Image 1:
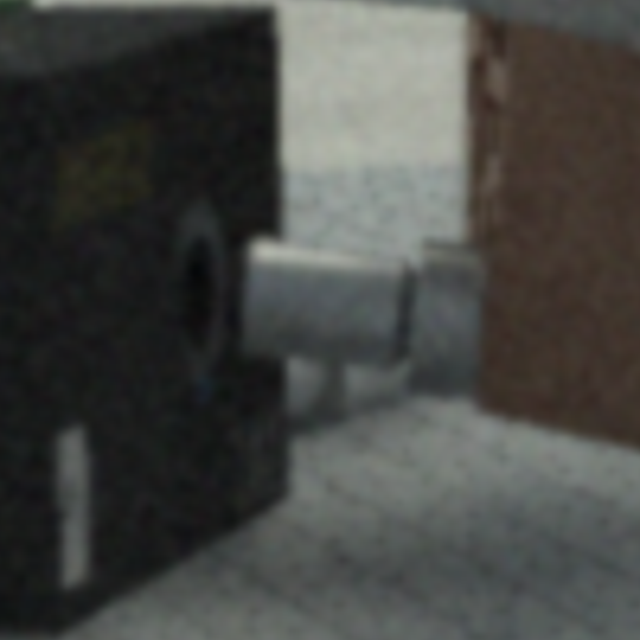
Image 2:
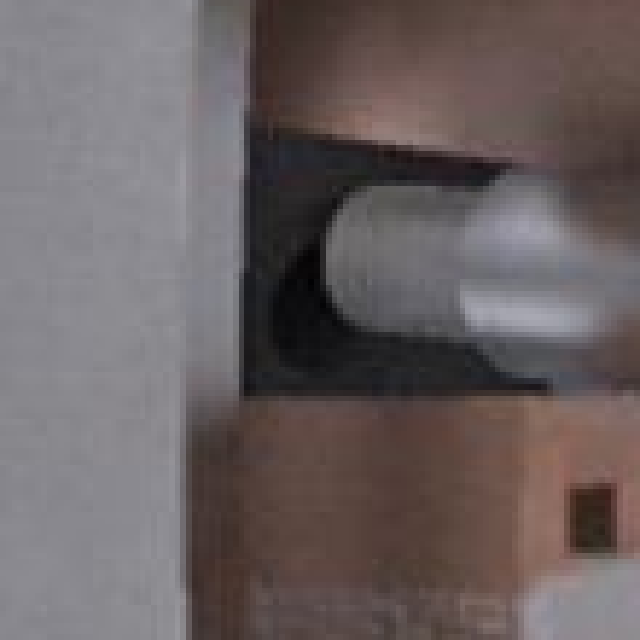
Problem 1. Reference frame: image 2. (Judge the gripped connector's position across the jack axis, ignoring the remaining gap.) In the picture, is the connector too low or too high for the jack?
It's too high in the picture.
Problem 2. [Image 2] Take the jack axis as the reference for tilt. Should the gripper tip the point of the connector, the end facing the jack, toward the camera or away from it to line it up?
Away from it
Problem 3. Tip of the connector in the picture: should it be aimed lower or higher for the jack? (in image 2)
higher
